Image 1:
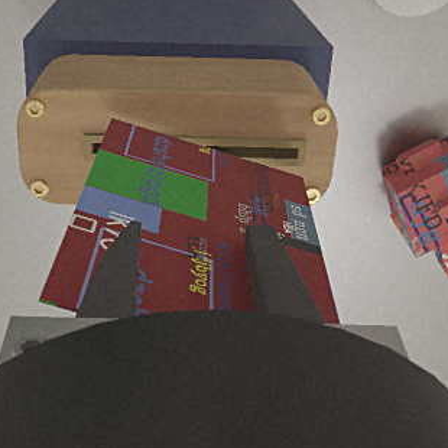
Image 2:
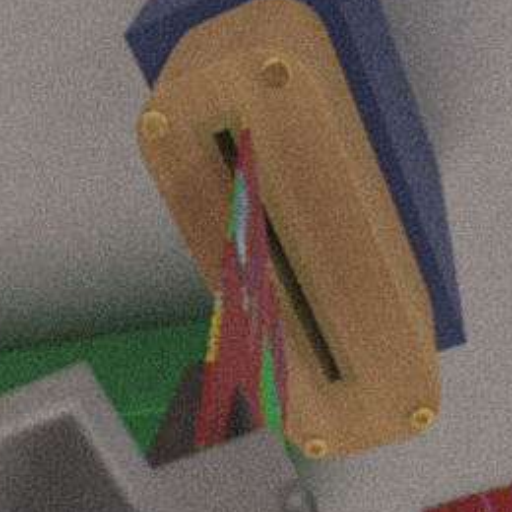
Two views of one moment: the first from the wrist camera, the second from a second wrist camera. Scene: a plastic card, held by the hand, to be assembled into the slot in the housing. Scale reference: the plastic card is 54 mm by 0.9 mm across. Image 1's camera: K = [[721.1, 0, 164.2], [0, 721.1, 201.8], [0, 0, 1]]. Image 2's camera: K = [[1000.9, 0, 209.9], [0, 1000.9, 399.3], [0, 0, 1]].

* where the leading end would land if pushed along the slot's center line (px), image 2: (268, 252)
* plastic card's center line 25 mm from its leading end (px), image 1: (206, 188)
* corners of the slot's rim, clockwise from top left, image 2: (211, 134), (228, 127), (343, 379), (328, 383)
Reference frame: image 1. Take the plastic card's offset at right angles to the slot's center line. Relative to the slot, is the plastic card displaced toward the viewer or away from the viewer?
Toward the viewer
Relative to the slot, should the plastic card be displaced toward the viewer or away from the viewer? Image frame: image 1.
Away from the viewer
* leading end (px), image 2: (267, 257)
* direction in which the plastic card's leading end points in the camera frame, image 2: [0.08, -0.61, 0.79]
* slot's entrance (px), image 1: (194, 151)
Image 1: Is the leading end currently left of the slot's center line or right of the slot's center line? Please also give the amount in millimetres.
right, 3.5 mm
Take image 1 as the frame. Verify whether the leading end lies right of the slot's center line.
yes
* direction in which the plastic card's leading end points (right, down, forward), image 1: [0.07, -0.44, 0.90]
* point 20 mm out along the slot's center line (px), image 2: (274, 318)
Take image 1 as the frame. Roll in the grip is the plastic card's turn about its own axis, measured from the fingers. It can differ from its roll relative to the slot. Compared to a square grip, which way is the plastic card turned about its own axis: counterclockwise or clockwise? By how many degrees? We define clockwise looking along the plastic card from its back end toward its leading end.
clockwise, 16 degrees
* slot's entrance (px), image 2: (282, 265)
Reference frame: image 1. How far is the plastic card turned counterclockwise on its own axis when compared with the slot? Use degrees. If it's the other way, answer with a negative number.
-16
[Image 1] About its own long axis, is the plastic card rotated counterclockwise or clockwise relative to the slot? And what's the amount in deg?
clockwise, 16 degrees
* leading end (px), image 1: (207, 148)
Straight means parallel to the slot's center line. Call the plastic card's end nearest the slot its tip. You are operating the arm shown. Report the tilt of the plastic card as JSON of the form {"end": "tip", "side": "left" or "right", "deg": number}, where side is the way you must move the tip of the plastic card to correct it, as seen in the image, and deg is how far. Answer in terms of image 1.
{"end": "tip", "side": "left", "deg": 3}
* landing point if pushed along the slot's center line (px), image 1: (207, 146)
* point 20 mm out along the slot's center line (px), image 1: (197, 180)
